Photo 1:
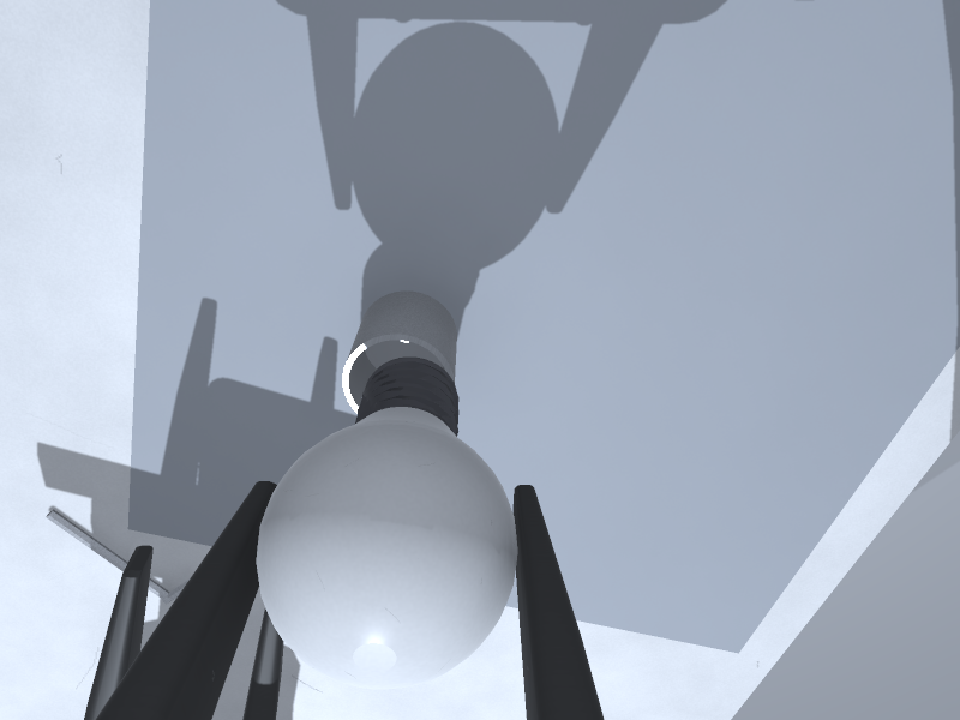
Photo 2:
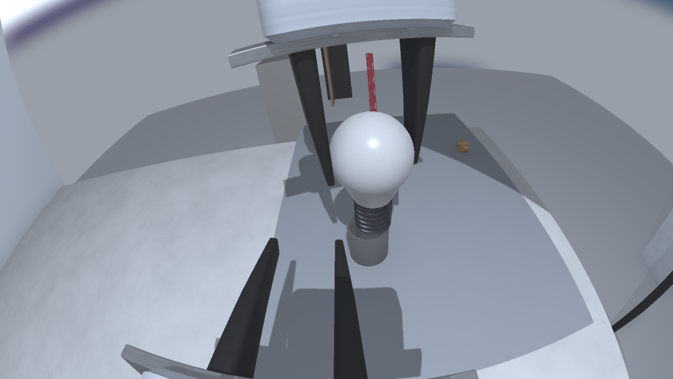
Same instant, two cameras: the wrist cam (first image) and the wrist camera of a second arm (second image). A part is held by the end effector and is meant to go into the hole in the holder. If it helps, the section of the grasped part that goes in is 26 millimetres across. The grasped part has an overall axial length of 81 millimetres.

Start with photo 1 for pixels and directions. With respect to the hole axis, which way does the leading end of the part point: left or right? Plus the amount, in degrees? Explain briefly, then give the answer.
Leading end at (411, 396)
50 mm back along its center line: (393, 524)
If it were straight, that would be at (390, 524)
The difference has a component of 3.0 px right
At about 4.96 px/mm, that's 3.0 / 4.96 = 0.6 mm
Its rear end leans asin(0.6 / 50) = 1° that way, so its leading end points left
Answer: Left, 1 degree

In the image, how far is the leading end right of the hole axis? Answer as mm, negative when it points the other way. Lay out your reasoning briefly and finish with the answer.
Leading end at (411, 396), hole at (398, 384)
Gap along the axis ≈ 3.1 mm
Pushed straight in, it lands at (412, 390)
Its miss has a component of 14.8 px right
Scale that way ≈ 3.65 px/mm
Offset = 14.8 / 3.65 = 4.1 mm
Answer: 4.1
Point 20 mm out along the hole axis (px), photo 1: (390, 425)
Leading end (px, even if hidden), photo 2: (373, 222)
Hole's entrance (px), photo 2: (367, 224)
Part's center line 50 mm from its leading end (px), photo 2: (371, 163)
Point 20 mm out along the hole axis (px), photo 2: (366, 204)
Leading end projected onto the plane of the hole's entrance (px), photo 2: (373, 225)
